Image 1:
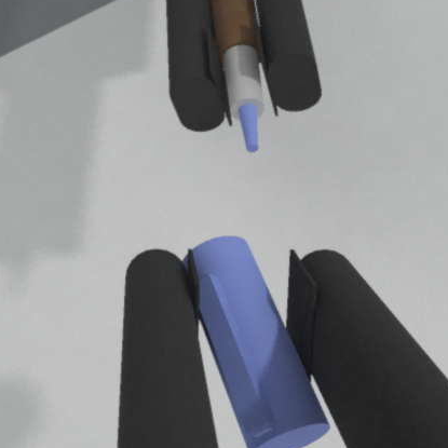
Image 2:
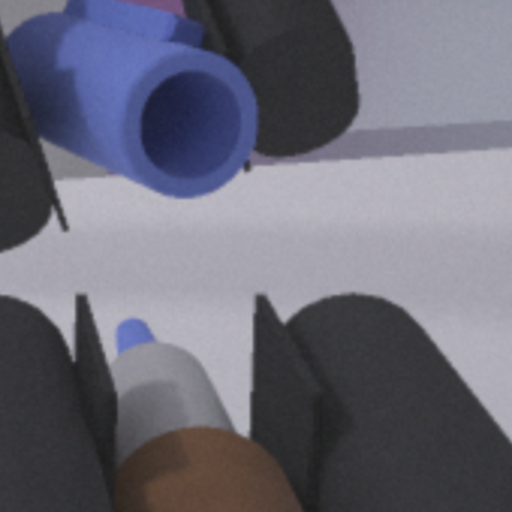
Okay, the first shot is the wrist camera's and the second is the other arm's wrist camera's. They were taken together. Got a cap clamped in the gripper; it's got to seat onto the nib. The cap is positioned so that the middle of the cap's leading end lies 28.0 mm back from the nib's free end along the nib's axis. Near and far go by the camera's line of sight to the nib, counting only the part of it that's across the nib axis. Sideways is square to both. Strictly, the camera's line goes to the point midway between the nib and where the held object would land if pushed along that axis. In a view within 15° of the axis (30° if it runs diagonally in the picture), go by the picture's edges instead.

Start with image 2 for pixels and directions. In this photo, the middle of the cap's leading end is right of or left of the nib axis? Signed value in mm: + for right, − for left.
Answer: 10.6
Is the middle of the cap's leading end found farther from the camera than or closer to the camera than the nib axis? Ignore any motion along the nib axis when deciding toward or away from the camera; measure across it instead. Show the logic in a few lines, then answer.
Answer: Image 2: leading end at (190, 125), nib at (132, 334)
Image 1: leading end at (213, 255), nib at (252, 148)
Let g be the gap along the axis, d the offset away from image 2's camera, and s the offset to the right in image 2
s ≈ 10.6 mm
In image 2 it looks 14.4 mm out along the axis: 0.37 g - 0.92 d + 0.1 s = 14.4
In image 1 it looks 17.5 mm out along the axis: 0.77 g + 0.6 d - 0.21 s = 17.5
Solving: g = 28.1 mm, d = -3.2 mm
So: closer
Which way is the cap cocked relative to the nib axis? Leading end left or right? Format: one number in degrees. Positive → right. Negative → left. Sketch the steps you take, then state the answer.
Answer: Leading end at (190, 125)
30 mm back along its center line: (61, 78)
If it were straight, that would be at (141, 47)
The difference has a component of 86.2 px left
At about 10.35 px/mm, that's 86.2 / 10.35 = 8.3 mm
Its back end leans asin(8.3 / 30) = 16° that way, so its leading end points right
So: 16
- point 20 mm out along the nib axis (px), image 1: (263, 231)
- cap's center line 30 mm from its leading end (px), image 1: (283, 426)
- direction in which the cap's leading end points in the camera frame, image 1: [-0.29, -0.74, 0.61]
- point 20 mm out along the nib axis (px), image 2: (99, 243)
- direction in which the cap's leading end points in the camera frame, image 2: [0.26, 0.09, -0.96]
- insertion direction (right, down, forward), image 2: [0.00, 0.19, -0.98]
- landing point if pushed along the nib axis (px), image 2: (256, 229)
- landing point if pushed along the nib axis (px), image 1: (204, 133)
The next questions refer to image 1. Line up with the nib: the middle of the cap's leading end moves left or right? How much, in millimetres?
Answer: right, 9.2 mm
